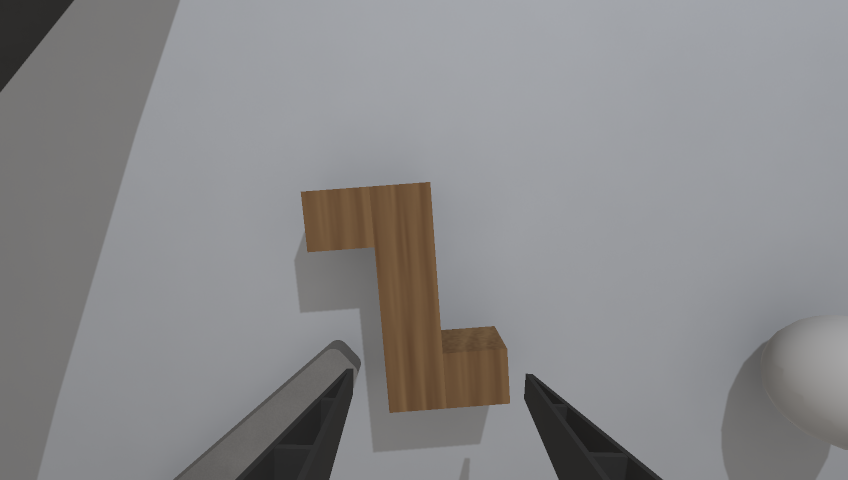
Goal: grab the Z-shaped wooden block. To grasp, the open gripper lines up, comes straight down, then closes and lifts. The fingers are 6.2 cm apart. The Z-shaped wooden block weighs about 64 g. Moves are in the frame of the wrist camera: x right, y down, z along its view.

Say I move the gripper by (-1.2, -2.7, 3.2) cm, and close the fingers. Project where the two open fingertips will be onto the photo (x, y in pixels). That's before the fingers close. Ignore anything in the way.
(339, 293) and (480, 298)

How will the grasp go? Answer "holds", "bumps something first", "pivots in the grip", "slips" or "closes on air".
holds

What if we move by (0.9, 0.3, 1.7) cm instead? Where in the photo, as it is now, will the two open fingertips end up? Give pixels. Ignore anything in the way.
(383, 373) and (536, 377)

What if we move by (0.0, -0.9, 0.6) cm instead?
(356, 352) and (520, 357)

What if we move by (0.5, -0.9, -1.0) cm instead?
(363, 365) and (547, 371)

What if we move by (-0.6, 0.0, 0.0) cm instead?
(337, 381) and (508, 386)

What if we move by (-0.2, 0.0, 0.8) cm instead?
(352, 374) and (515, 378)

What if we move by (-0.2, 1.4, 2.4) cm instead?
(358, 395) and (506, 399)

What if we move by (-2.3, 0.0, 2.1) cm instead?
(305, 363) and (456, 368)

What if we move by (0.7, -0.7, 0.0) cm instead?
(372, 361) and (544, 366)
